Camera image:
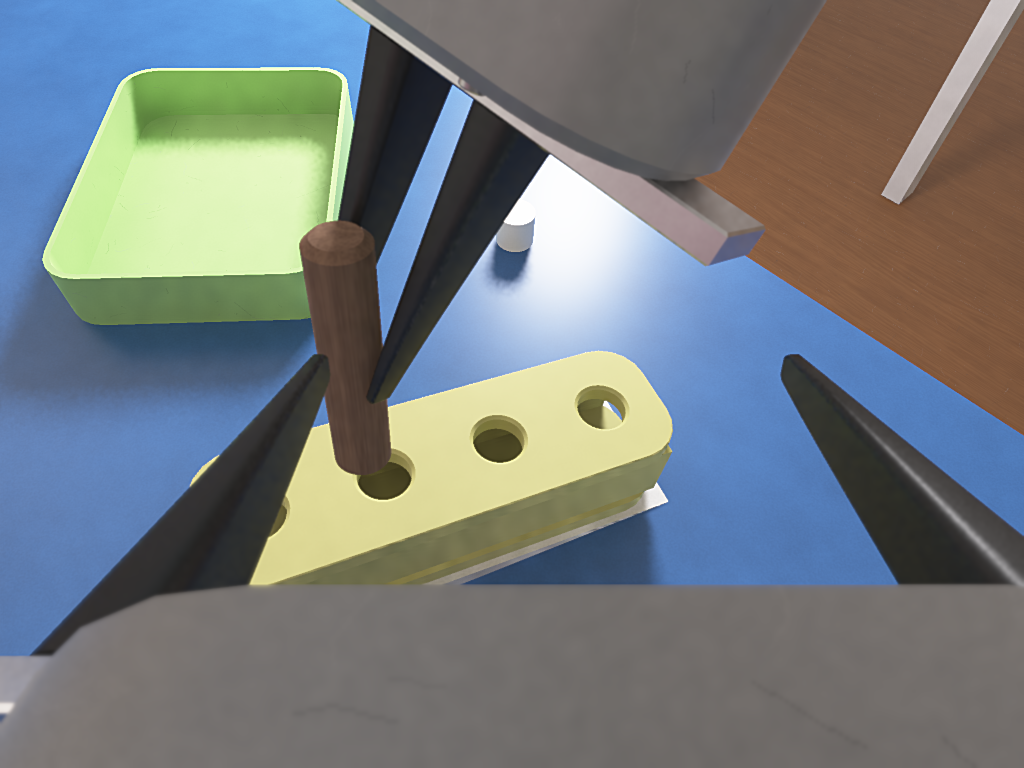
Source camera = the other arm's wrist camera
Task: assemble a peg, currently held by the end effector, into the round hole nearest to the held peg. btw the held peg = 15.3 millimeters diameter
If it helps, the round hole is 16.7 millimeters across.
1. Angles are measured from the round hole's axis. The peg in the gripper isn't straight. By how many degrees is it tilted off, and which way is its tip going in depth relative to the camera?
7°, tip toward the camera

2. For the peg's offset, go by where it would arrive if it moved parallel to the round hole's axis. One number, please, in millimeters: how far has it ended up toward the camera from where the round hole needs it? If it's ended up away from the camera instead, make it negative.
+6 mm

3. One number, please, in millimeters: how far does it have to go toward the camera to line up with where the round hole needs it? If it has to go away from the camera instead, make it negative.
-6 mm

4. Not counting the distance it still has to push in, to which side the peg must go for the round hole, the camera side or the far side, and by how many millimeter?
To the far side, 6 mm.

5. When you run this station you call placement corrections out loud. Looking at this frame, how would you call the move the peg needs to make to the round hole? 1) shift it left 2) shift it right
2

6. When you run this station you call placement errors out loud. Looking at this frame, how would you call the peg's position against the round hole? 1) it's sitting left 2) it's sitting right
1
